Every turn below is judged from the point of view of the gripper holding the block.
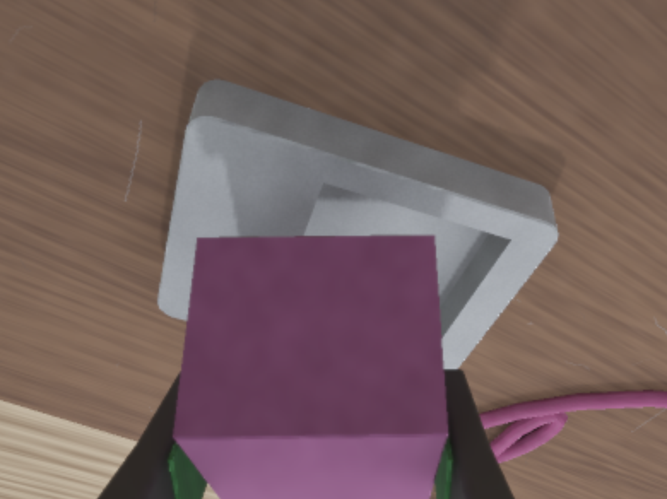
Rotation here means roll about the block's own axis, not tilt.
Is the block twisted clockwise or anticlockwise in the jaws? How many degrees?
0 deg
